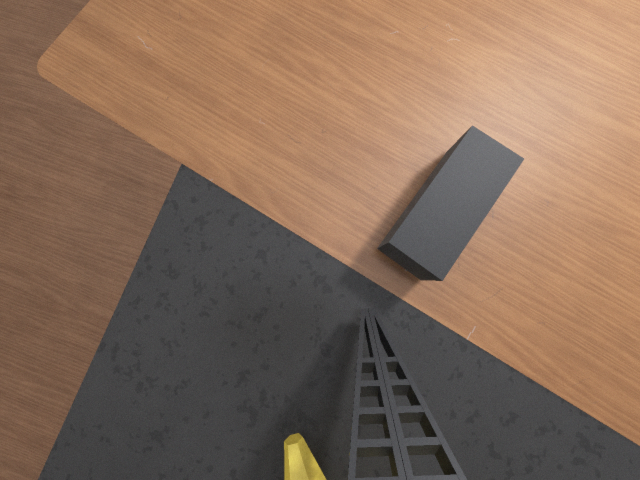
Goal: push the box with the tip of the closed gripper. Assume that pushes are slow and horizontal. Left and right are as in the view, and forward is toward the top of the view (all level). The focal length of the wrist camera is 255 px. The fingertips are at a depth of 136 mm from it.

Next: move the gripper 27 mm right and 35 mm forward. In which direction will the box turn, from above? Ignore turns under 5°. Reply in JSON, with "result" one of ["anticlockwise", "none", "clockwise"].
{"result": "none"}

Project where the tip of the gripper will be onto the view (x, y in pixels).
(414, 248)

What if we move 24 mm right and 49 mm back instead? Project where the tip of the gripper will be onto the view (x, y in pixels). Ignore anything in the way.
(418, 413)

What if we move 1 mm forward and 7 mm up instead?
(369, 312)
